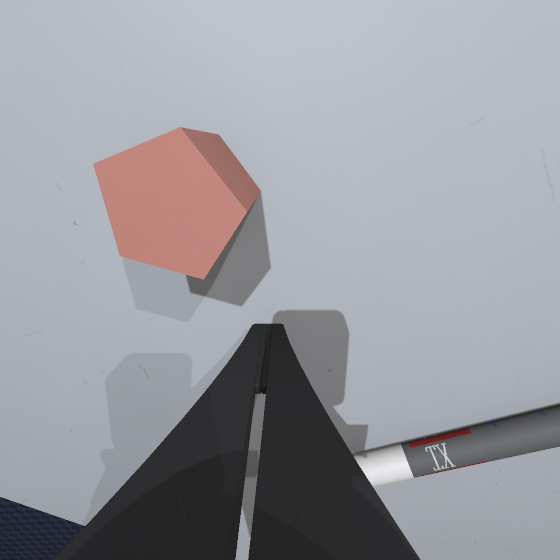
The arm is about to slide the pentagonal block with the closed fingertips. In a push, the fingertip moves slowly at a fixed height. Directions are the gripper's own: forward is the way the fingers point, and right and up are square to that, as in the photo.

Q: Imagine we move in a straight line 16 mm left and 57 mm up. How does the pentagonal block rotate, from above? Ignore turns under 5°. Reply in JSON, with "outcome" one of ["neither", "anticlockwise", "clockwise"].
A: {"outcome": "neither"}
